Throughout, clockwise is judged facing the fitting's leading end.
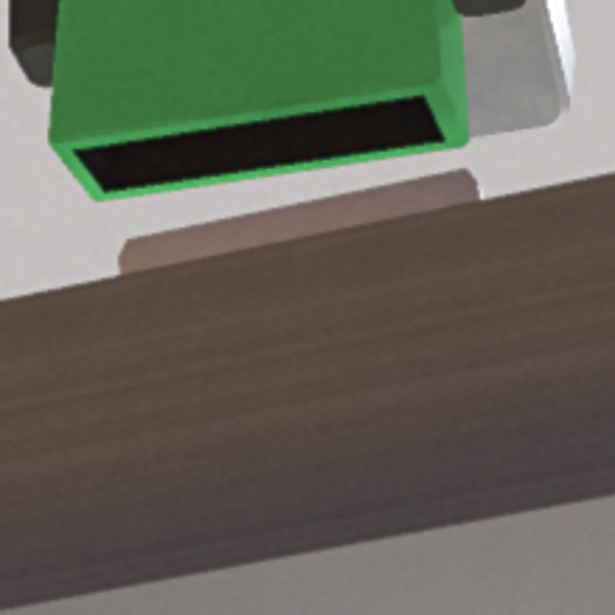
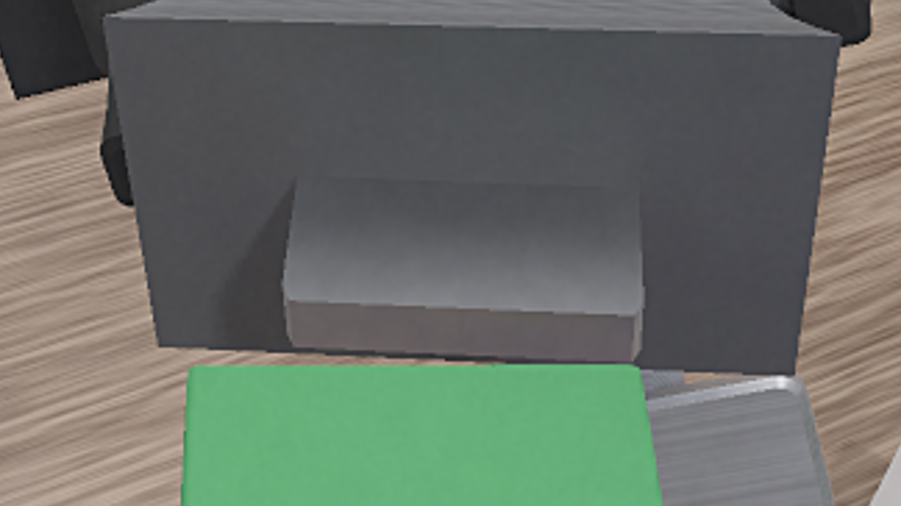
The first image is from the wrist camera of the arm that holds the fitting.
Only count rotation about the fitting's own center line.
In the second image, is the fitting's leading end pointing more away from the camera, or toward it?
toward
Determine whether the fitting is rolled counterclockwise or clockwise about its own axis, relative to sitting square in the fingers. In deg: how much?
clockwise, 15°
